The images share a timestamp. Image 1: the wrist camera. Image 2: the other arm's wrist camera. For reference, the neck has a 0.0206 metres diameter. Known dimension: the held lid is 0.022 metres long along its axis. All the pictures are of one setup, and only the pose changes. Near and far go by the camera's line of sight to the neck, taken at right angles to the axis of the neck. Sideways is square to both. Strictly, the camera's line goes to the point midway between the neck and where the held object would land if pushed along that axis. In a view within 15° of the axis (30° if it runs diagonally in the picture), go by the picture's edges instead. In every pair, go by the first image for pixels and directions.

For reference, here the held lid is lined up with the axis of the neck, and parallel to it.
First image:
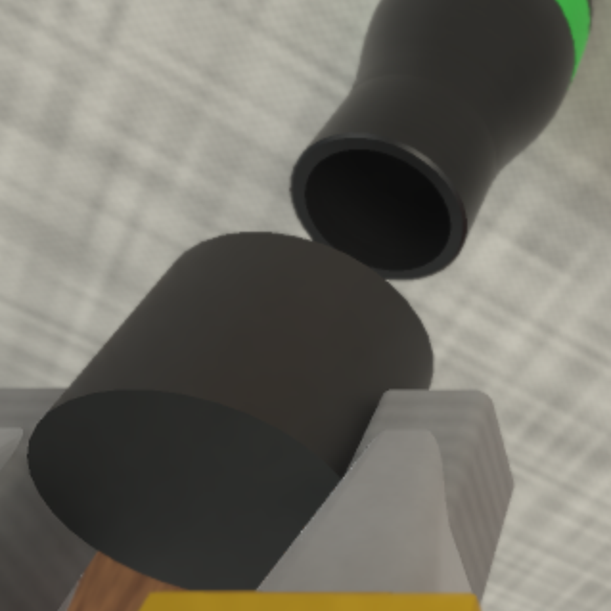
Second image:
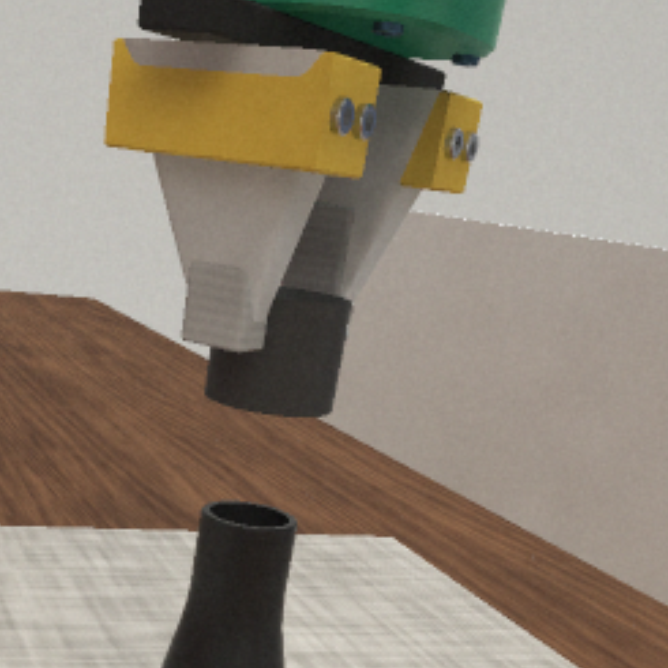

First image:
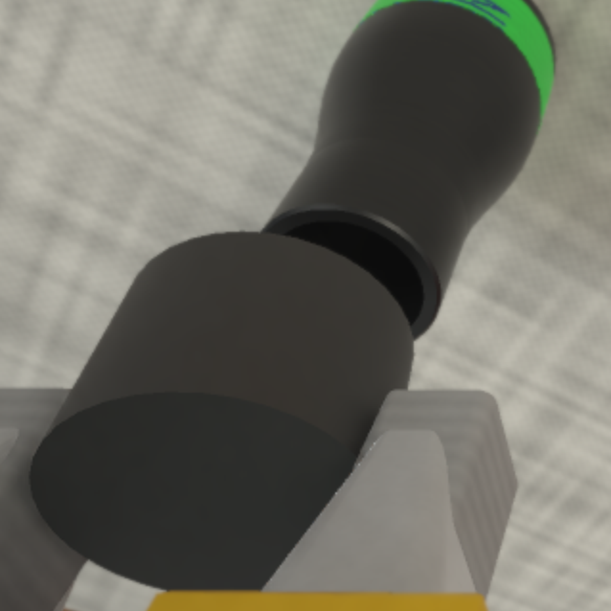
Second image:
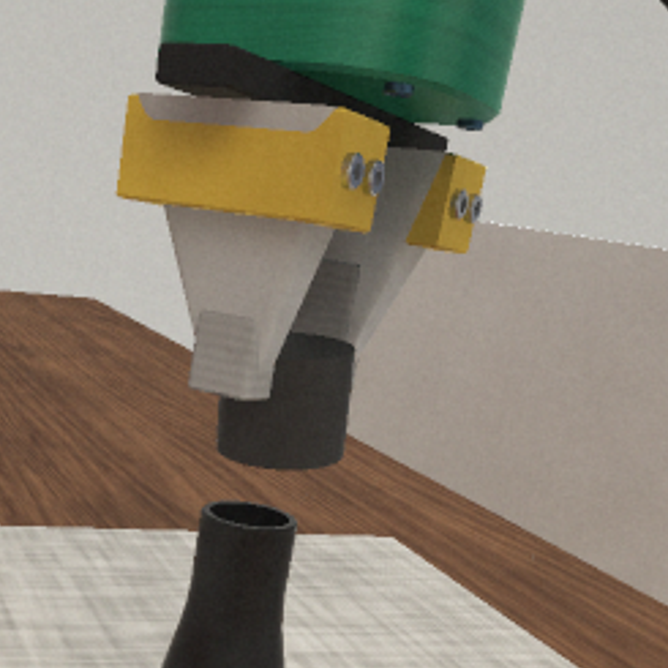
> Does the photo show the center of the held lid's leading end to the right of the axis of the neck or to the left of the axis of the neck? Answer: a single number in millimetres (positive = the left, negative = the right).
3.6
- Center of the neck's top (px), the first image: (347, 284)

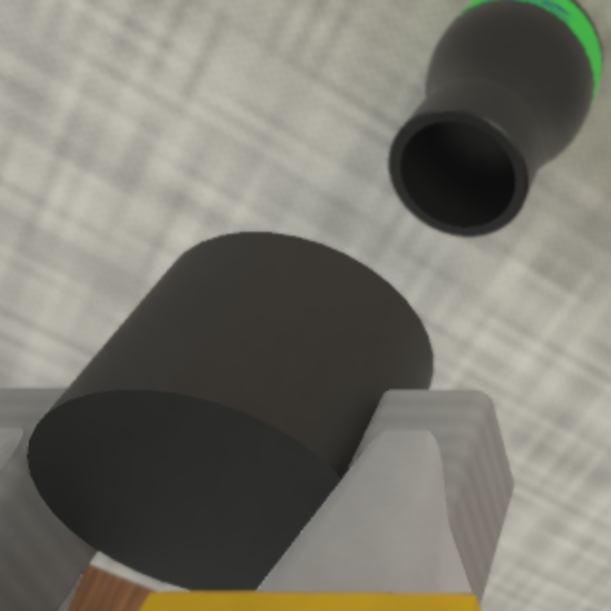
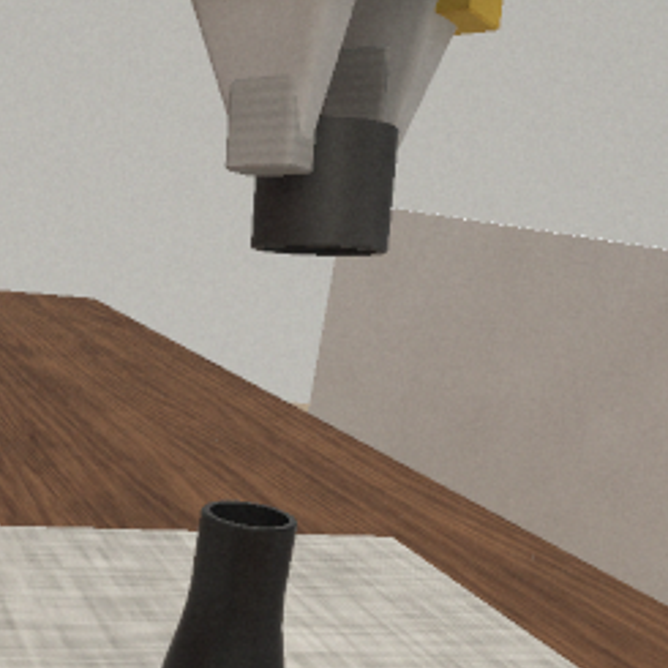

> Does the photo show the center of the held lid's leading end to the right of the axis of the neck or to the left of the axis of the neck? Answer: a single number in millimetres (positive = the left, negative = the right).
2.9
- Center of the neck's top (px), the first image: (458, 176)

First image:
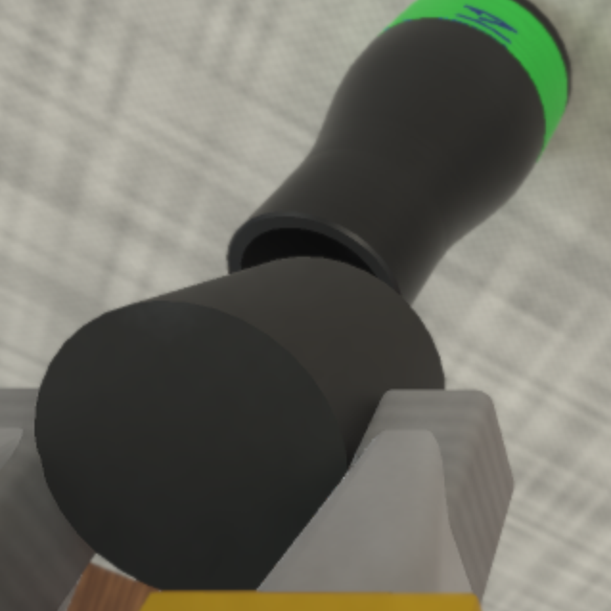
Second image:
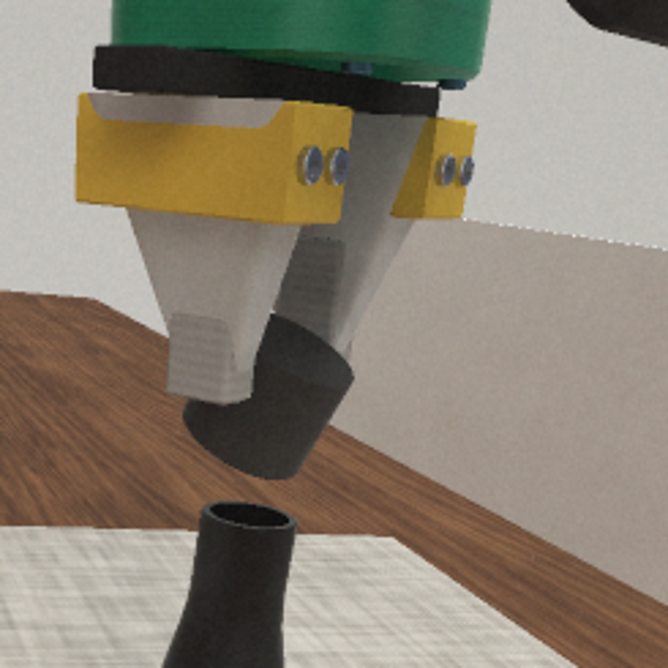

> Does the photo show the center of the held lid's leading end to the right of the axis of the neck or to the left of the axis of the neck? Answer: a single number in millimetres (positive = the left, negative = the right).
-6.3
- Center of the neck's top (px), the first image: (313, 289)
